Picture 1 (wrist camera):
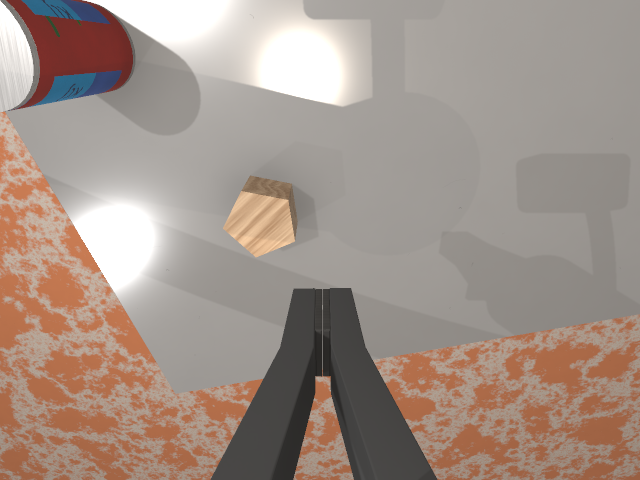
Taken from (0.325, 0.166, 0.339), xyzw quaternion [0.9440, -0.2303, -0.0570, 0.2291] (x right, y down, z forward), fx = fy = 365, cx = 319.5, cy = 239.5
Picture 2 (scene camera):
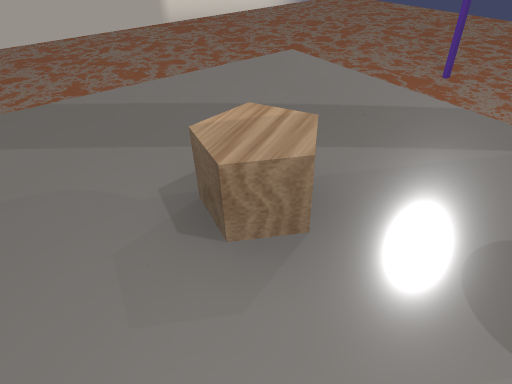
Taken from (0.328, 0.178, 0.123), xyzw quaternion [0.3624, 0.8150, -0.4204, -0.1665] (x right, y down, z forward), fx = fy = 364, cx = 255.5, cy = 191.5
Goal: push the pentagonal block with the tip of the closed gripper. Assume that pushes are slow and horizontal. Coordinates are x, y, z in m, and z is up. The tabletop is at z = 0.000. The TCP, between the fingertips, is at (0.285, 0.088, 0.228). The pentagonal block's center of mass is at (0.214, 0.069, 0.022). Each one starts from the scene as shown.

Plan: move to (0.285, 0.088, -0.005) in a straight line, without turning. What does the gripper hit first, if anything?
The table

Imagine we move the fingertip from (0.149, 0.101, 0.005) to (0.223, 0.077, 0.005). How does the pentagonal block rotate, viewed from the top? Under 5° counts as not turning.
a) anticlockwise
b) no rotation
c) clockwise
c

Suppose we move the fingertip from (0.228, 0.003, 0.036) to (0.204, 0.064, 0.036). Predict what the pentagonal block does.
It slides, and turns clockwise by about 25° (seen from above).

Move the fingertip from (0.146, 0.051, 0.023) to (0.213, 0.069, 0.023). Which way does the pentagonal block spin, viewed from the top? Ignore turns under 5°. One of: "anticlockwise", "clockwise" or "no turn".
no turn

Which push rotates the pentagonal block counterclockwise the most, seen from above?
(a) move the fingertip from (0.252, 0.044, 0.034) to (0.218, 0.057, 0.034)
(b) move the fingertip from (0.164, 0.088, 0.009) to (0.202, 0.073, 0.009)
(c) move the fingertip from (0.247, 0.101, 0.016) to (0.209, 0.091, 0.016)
(c)

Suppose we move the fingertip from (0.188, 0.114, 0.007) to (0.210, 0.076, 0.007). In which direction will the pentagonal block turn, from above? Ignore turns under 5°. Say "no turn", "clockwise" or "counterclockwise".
no turn

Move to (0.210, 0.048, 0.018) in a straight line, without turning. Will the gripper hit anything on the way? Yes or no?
Yes

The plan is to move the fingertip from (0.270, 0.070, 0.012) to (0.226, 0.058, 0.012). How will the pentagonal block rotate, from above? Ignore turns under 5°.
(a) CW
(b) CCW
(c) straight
a
